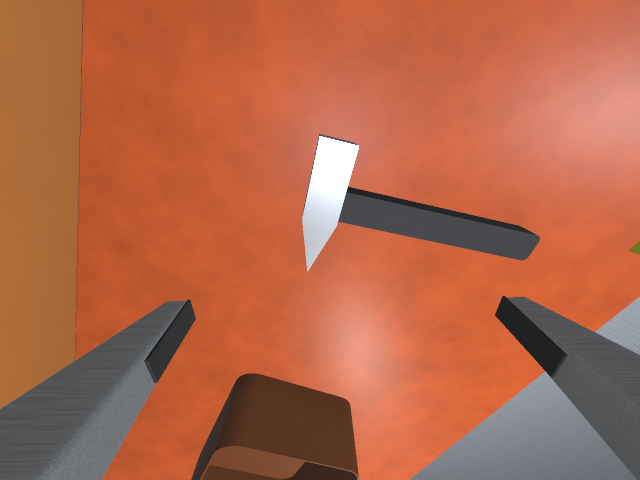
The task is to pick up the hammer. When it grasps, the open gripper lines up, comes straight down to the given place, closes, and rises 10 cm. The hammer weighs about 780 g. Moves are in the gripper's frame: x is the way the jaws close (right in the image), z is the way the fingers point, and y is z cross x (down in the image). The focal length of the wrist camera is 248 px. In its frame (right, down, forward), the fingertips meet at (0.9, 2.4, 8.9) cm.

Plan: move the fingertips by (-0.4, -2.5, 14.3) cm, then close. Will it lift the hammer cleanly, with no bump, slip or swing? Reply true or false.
false

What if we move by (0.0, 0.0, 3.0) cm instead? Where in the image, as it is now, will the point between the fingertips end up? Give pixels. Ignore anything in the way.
(339, 264)

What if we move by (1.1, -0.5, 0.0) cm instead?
(379, 295)
